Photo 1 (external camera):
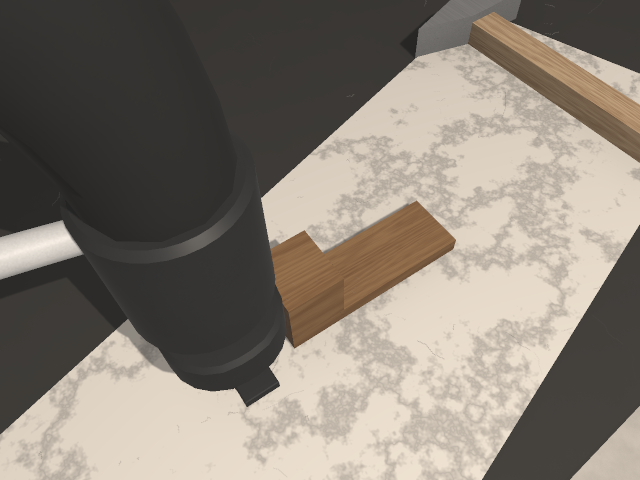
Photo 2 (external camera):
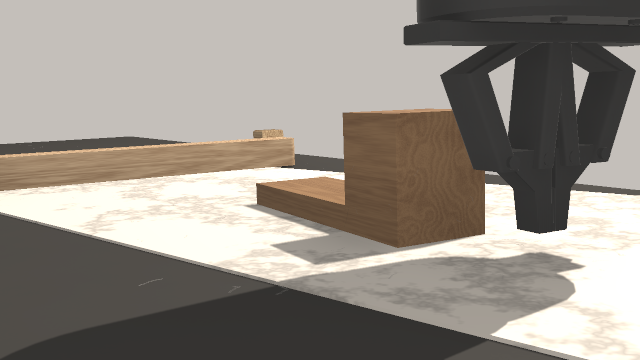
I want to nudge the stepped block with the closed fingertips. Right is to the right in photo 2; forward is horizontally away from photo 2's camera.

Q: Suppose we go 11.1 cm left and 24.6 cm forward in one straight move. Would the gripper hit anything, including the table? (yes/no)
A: yes
